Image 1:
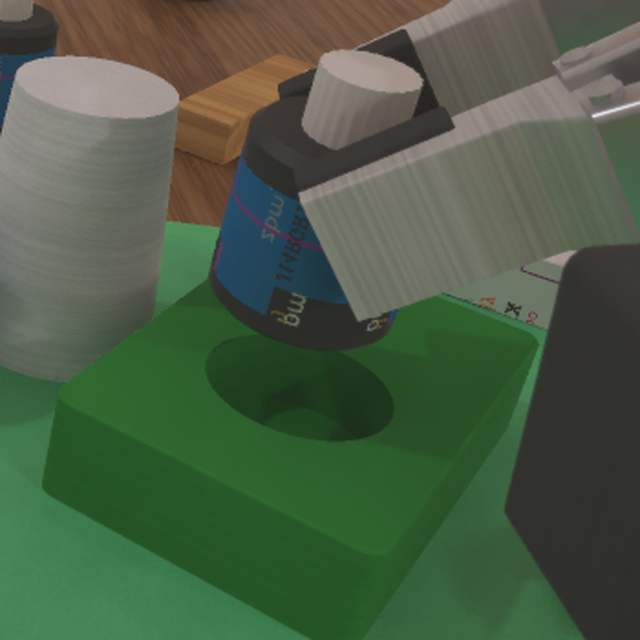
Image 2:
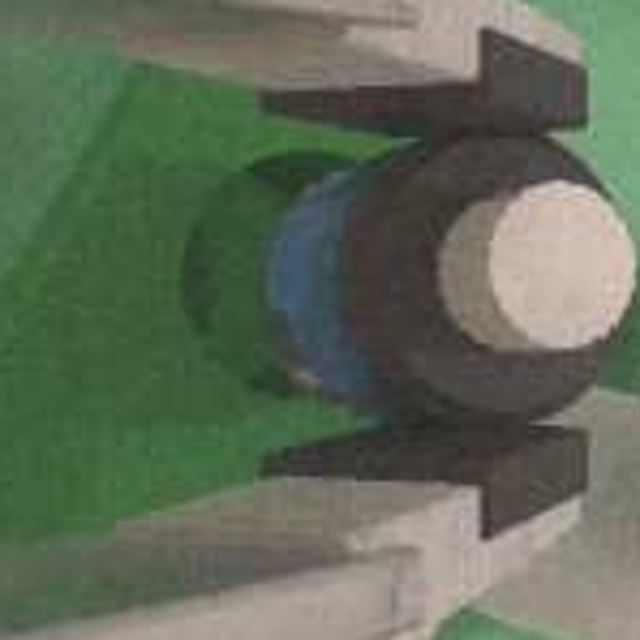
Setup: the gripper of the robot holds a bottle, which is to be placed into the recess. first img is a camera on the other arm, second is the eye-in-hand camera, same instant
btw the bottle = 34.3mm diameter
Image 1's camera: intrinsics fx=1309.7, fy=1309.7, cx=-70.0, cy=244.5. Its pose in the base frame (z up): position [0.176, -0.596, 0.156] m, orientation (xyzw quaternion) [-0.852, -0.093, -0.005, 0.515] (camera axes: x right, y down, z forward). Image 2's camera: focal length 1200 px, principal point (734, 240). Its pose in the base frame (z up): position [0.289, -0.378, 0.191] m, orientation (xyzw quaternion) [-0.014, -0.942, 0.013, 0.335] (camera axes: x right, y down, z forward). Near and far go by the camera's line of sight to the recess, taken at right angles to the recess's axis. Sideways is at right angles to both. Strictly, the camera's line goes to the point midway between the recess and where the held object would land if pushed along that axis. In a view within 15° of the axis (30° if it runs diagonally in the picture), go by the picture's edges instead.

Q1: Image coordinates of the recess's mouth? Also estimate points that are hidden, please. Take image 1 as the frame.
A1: (298, 384)
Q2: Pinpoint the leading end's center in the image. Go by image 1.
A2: (297, 302)
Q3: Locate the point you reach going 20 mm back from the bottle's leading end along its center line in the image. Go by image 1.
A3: (326, 210)
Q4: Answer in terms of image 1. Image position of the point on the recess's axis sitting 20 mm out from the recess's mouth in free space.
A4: (324, 294)
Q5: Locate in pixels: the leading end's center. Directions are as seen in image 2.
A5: (387, 291)
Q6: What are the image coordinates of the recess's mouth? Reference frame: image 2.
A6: (314, 275)
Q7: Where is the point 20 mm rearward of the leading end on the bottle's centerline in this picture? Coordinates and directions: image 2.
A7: (451, 281)
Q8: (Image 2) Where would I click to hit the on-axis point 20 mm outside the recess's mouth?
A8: (370, 273)
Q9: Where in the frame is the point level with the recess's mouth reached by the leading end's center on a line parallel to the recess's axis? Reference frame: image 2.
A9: (341, 291)
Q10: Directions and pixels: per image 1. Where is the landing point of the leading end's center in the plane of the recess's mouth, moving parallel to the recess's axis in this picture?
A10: (277, 374)
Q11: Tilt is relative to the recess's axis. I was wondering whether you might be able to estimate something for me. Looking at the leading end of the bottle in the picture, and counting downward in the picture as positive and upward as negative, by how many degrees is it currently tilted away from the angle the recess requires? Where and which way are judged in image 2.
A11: +3°
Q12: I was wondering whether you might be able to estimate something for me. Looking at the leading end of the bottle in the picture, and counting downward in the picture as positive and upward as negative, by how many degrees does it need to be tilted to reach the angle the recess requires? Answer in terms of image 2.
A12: -3°
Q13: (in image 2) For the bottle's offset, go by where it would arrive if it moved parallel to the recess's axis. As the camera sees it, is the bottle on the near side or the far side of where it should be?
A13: the far side
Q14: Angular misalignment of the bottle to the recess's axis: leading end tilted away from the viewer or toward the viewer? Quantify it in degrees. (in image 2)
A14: 1° away
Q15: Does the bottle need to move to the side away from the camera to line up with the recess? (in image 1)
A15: No
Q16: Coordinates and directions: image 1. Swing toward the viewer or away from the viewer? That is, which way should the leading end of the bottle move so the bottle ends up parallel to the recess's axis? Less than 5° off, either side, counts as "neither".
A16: neither
